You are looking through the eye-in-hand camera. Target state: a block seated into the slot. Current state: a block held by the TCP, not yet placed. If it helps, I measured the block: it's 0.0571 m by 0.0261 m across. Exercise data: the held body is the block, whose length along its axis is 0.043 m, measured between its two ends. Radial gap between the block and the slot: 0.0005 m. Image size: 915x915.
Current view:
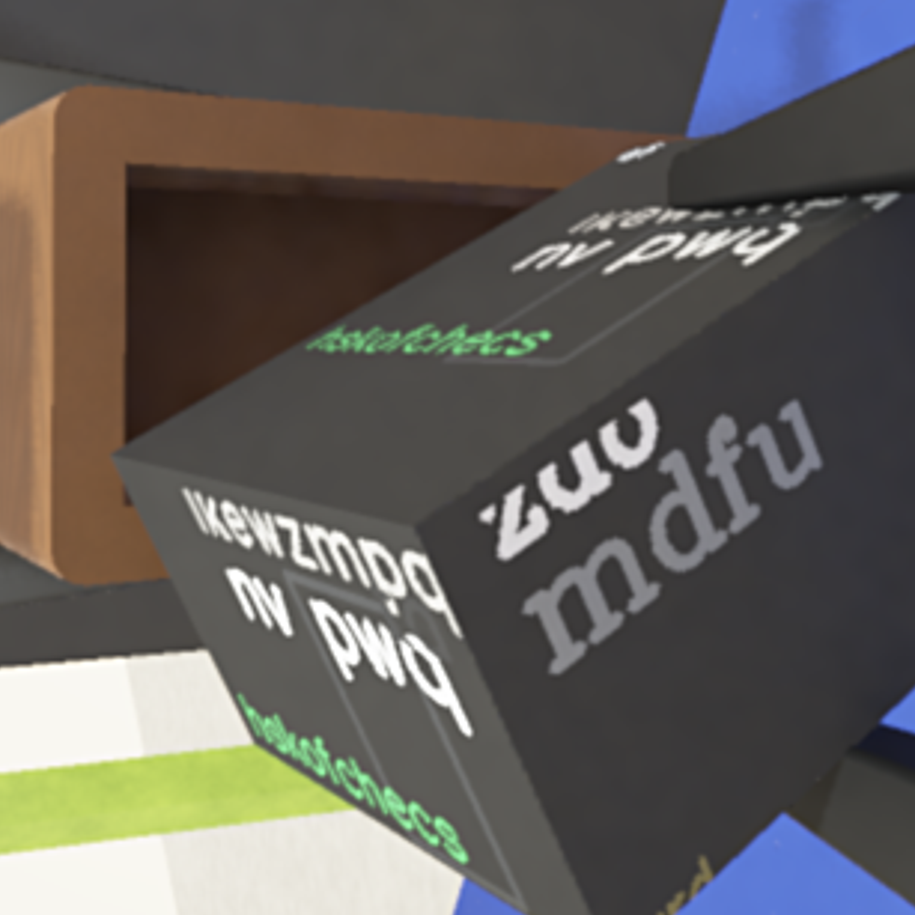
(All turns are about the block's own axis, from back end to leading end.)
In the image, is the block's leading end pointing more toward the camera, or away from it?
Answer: Away
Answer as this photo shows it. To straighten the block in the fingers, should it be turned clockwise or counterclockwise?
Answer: Clockwise
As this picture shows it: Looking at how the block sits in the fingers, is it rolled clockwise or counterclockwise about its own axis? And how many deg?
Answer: 27 degrees counterclockwise
